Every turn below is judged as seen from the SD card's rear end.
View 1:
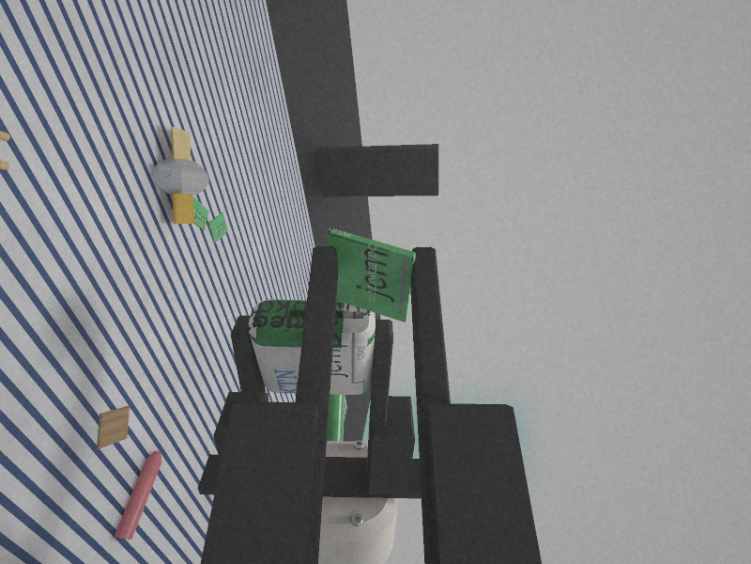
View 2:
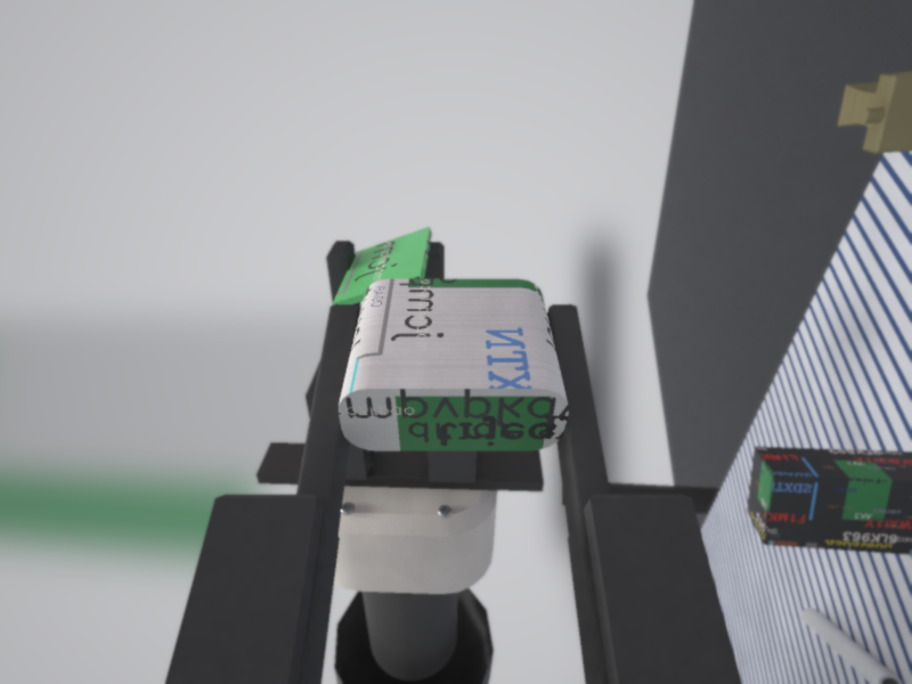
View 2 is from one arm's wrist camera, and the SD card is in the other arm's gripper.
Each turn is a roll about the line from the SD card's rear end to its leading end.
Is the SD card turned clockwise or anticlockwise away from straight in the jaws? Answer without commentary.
Clockwise

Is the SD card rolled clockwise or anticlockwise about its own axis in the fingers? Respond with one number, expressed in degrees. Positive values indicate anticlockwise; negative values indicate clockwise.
-20
